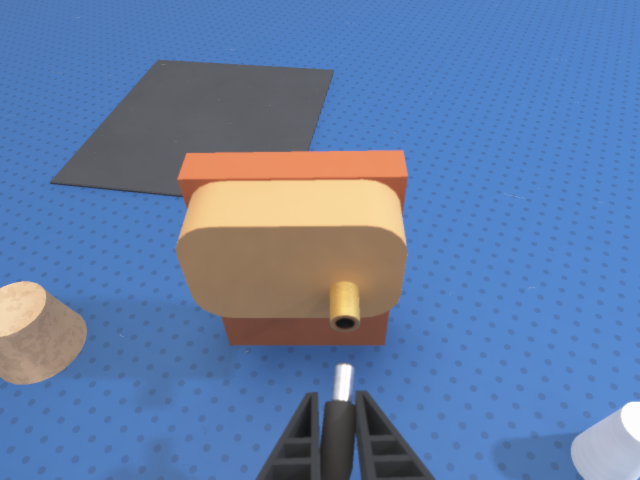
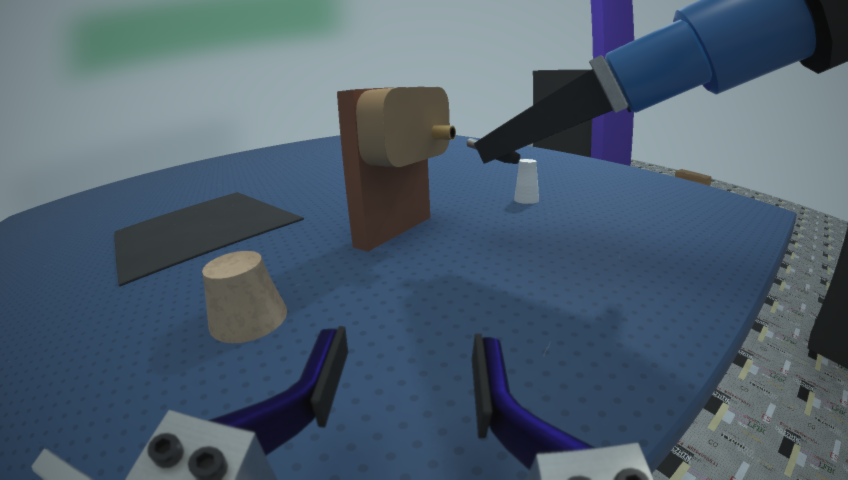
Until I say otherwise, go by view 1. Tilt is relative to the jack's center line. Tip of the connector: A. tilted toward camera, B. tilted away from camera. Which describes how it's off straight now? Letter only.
A

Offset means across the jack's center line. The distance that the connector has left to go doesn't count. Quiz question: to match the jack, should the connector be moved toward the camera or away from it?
Toward it

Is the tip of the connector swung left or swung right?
It's swung right.
